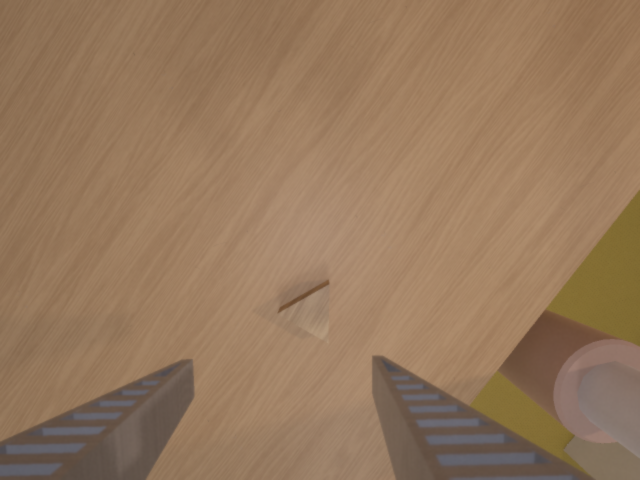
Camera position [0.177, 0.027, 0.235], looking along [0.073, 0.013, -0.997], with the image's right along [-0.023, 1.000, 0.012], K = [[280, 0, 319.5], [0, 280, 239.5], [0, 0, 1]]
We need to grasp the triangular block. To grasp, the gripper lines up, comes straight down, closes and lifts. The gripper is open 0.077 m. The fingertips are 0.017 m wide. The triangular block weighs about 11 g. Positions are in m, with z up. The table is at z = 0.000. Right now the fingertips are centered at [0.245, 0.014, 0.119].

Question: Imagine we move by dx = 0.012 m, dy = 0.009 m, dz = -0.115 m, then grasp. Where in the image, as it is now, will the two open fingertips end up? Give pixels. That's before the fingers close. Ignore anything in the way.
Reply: [264, 315] and [355, 313]

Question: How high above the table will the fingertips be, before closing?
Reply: 0.004 m

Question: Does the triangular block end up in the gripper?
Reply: Yes

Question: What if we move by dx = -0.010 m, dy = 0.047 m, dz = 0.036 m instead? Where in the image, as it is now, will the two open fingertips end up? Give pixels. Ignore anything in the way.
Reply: [298, 416] and [549, 410]

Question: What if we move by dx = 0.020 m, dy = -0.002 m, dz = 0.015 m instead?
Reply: [170, 452] and [371, 447]

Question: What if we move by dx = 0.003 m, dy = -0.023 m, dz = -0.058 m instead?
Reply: [197, 329] and [318, 327]
